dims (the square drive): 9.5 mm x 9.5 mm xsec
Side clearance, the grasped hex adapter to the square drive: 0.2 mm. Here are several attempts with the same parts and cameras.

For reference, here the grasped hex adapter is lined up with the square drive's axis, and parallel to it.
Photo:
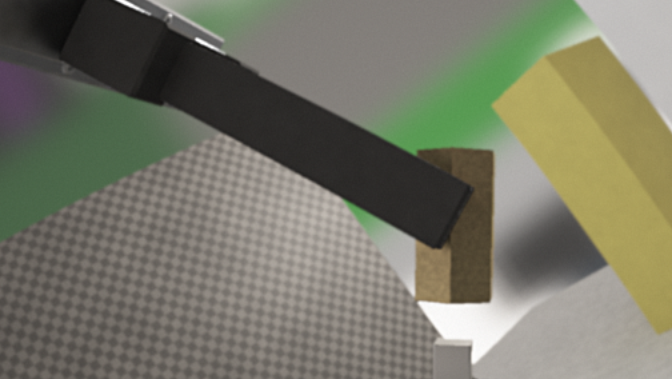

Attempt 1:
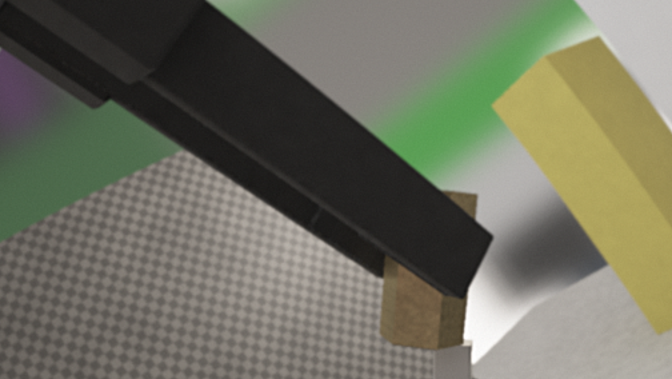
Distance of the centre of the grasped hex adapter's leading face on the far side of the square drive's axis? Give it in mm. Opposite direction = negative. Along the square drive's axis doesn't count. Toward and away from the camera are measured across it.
-3.5

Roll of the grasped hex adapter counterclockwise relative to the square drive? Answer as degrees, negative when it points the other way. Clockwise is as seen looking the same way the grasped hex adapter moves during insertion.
30
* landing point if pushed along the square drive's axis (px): (421, 343)
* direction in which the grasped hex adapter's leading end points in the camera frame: [-0.09, 0.99, 0.14]
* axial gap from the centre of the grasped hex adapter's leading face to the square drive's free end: 0.9 mm

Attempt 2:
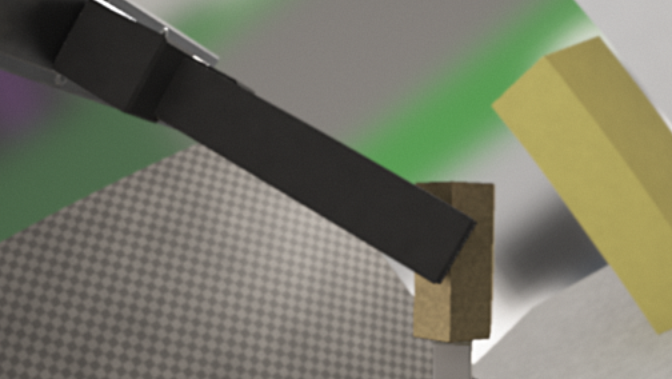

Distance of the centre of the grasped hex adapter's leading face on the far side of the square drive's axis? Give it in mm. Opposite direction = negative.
-4.0

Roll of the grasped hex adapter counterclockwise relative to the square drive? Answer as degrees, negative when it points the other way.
1
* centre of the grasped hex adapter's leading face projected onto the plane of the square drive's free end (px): (453, 344)
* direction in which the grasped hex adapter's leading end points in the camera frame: [-0.02, 0.99, 0.11]
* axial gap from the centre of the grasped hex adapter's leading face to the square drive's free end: 2.5 mm

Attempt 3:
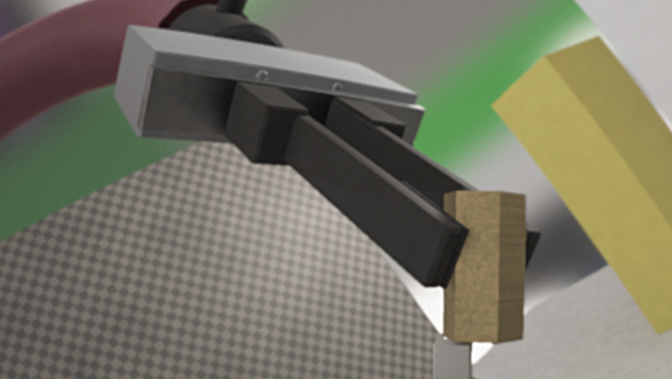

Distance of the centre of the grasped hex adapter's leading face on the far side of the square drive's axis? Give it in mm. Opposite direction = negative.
3.2
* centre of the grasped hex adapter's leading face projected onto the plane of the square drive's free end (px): (482, 340)
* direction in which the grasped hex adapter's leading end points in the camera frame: [-0.01, 1.00, 0.08]
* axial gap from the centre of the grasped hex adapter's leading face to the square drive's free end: 0.5 mm

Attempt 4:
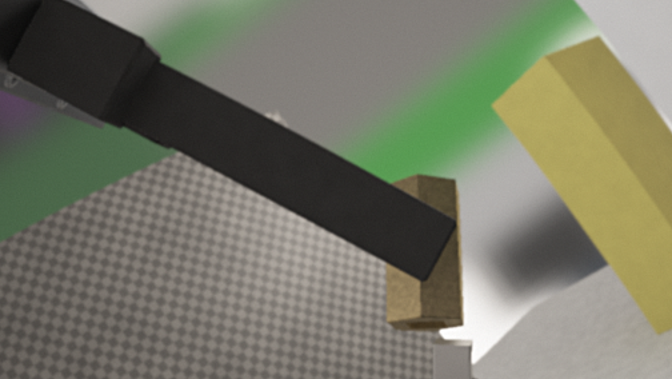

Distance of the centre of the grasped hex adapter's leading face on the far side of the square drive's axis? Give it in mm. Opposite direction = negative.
0.6

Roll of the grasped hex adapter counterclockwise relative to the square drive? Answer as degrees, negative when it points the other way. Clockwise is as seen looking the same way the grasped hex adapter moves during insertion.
1
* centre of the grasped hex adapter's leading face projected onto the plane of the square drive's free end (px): (426, 340)
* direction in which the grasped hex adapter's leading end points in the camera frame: [0.03, 0.97, -0.23]
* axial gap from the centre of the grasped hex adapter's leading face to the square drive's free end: 4.1 mm

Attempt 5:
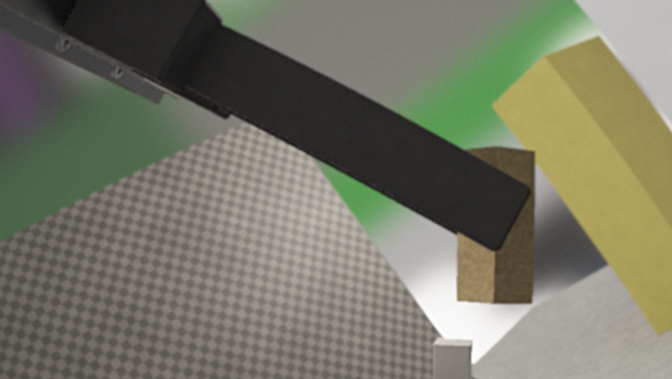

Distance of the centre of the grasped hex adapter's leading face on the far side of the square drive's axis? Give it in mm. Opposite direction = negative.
-1.8

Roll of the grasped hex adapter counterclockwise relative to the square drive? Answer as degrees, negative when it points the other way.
1
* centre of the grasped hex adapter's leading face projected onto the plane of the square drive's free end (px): (493, 343)
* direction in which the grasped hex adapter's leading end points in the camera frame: [-0.02, 1.00, 0.04]
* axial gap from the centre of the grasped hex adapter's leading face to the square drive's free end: 10.8 mm

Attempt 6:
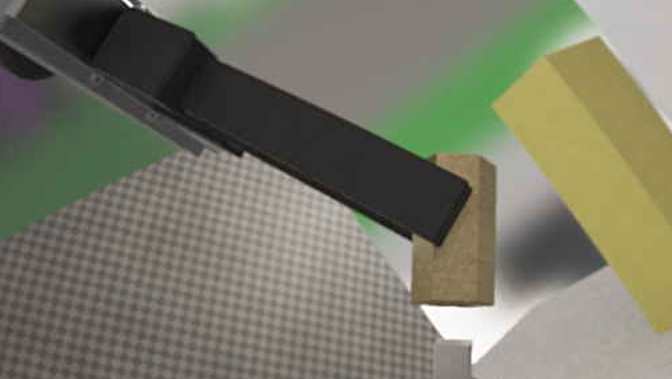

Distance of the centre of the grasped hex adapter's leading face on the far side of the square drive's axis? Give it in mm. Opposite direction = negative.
1.4

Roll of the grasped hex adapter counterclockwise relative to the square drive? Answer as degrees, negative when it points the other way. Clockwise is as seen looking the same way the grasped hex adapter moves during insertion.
-21
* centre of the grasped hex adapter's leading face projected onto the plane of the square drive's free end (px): (451, 340)
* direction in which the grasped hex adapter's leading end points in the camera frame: [-0.03, 1.00, -0.09]
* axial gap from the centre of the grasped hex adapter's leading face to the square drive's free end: 9.4 mm

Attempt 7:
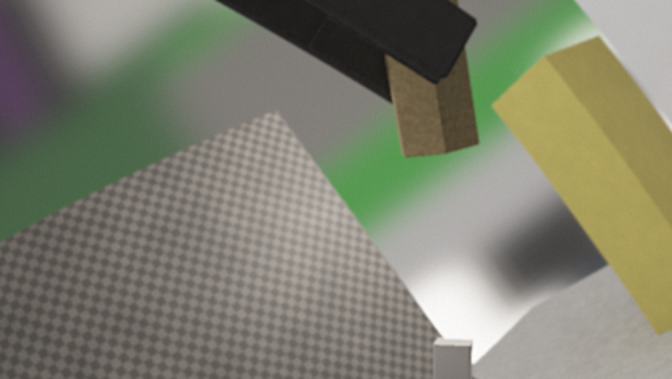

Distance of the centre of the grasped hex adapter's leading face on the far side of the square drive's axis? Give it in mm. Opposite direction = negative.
0.9

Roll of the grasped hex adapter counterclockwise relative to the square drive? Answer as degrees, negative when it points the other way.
15
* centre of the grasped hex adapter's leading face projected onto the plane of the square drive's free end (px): (436, 340)
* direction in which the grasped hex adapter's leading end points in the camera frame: [0.15, 0.91, 0.38]
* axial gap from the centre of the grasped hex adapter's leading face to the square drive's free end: 49.8 mm
